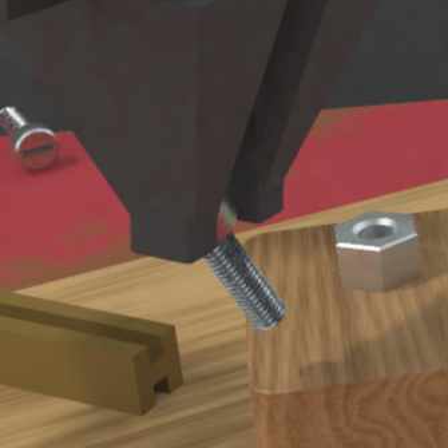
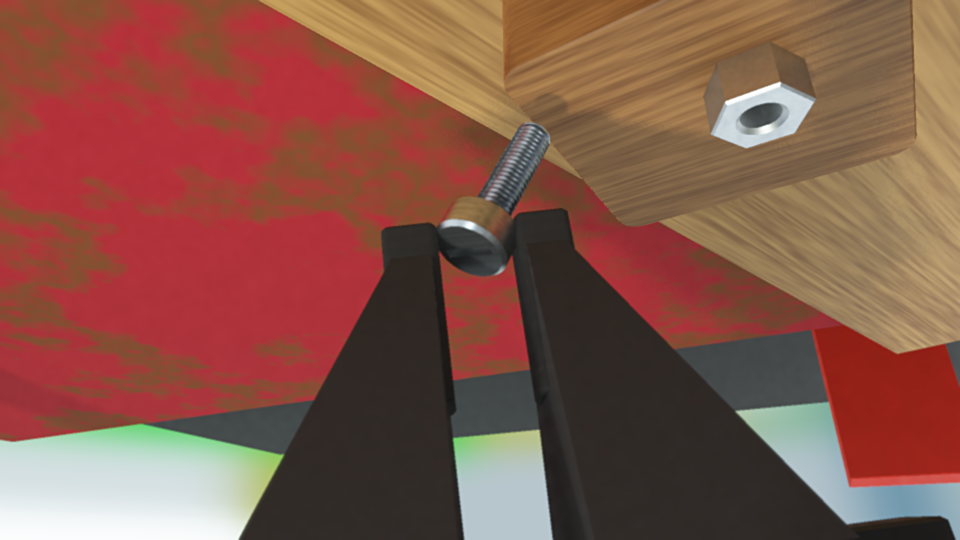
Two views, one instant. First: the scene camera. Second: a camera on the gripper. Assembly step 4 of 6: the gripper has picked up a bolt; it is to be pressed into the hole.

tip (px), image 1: (271, 317)
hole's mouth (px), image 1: (375, 228)
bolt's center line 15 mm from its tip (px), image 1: (225, 256)
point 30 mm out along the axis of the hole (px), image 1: (358, 71)
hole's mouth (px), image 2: (761, 119)
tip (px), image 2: (534, 135)
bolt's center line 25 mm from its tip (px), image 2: (474, 241)
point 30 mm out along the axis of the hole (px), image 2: (801, 285)
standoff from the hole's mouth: 2.2 mm
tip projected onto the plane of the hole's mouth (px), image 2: (533, 125)
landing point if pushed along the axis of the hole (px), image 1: (272, 329)
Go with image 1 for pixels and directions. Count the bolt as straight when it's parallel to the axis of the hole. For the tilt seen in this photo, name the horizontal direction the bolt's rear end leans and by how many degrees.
Left, 21.7°
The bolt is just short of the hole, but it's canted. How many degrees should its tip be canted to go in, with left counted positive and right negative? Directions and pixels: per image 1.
+21.7°
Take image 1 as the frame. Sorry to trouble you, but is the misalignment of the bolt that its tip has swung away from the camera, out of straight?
Yes
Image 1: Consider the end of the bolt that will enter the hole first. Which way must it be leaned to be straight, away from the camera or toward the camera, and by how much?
Toward the camera, 14.1°
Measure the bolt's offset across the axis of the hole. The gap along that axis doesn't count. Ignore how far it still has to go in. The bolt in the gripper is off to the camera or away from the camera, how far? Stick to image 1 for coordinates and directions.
To the camera, 32.2 mm.
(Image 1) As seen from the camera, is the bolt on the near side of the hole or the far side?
near
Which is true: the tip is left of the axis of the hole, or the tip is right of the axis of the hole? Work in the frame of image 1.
left
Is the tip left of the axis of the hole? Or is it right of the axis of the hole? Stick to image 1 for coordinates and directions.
left
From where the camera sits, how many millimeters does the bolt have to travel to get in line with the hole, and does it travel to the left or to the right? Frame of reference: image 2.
35.9 mm, to the right
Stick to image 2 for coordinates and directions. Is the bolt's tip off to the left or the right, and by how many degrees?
The right, 18.1°
